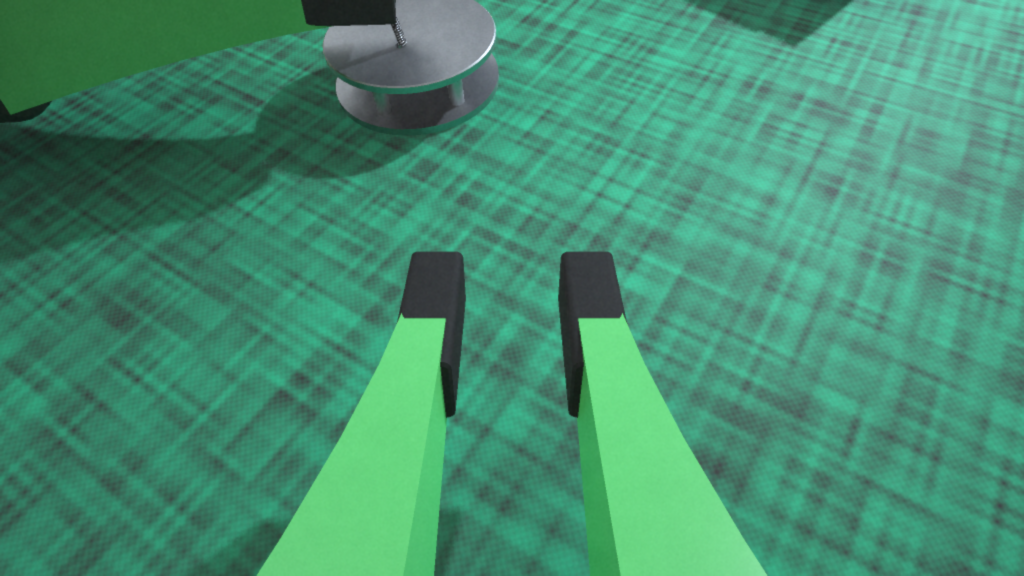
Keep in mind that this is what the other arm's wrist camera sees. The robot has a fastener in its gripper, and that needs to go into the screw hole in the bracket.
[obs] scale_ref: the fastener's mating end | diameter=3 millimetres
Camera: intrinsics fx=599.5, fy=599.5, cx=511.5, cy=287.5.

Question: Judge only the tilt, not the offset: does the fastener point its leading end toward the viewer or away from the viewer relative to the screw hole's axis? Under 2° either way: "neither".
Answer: toward
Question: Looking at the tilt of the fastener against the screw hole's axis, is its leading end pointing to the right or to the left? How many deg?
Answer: right, 10°
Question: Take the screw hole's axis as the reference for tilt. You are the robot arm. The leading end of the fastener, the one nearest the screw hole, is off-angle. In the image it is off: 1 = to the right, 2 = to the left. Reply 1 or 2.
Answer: 1
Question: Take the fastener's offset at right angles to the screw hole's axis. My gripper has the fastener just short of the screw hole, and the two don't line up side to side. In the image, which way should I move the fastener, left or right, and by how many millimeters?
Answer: Left, 1 mm
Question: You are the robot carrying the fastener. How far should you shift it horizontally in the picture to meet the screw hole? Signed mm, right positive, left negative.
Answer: -1 mm
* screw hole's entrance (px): (400, 45)
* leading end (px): (402, 43)
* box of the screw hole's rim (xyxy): [395, 42, 405, 48]
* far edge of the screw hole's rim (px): (399, 42)
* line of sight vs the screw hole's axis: 59°
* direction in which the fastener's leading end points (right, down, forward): [0.23, 0.62, 0.75]
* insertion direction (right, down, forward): [0.04, 0.58, 0.81]
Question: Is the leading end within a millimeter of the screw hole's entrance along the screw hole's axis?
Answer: yes
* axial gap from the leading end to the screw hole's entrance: 0 mm
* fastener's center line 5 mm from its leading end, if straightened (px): (399, 29)
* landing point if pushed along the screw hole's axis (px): (403, 44)
